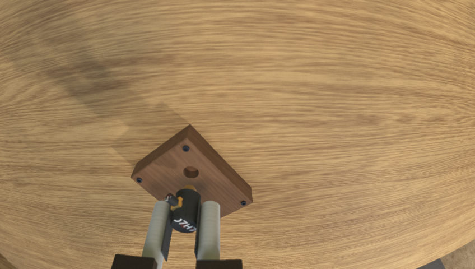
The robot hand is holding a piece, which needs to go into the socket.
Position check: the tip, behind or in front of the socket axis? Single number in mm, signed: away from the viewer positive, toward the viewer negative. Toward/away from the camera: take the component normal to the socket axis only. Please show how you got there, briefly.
Tip at (189, 188), socket at (190, 172)
Gap along the axis ≈ 12.0 mm
Pushed straight in, it lands at (191, 176)
Its miss has a component of 4.3 px away from the viewer
Scale that way ≈ 1.03 px/mm
Offset = 4.3 / 1.03 = 4.2 mm
Final answer: 4.2
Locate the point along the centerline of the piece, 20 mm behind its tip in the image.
(186, 212)
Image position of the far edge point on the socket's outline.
(189, 178)
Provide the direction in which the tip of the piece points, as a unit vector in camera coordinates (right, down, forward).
[-0.04, -0.56, 0.83]
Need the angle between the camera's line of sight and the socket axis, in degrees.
42
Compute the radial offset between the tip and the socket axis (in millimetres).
4.2
